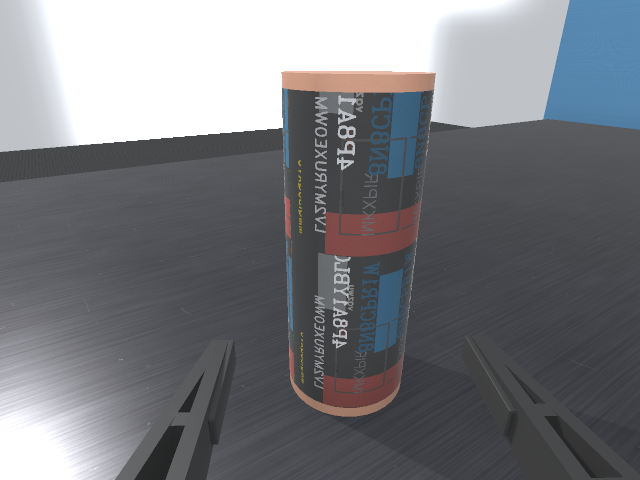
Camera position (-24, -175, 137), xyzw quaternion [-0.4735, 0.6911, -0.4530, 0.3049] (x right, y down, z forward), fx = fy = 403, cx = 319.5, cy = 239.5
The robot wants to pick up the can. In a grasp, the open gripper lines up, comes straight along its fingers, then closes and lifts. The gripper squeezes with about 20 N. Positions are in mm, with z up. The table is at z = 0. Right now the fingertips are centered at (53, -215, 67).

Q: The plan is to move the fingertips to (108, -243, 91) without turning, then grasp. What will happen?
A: It's held firmly, and lifts cleanly.
